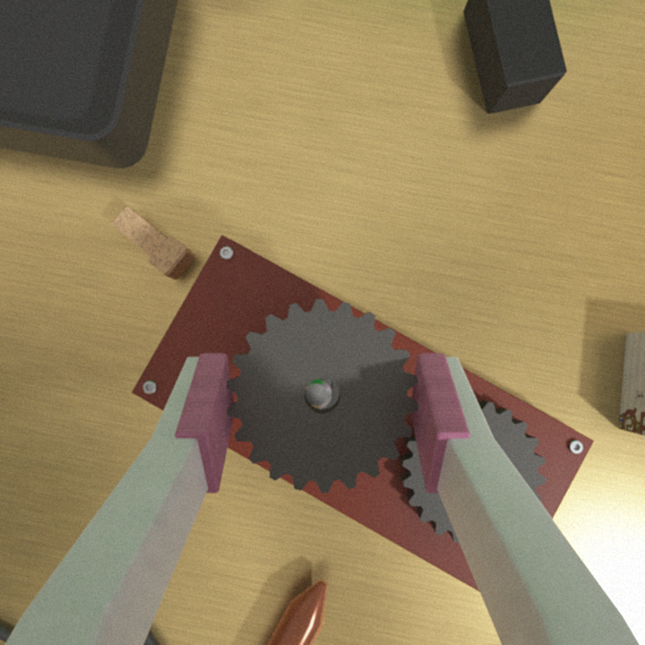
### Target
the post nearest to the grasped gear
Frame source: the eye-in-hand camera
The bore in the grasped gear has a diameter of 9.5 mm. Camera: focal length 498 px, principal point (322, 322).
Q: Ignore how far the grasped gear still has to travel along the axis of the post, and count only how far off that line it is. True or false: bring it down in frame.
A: True

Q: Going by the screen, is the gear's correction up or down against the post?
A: The correction is down on the screen.

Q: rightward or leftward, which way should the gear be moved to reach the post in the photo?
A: leftward

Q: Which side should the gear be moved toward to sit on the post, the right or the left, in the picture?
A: left
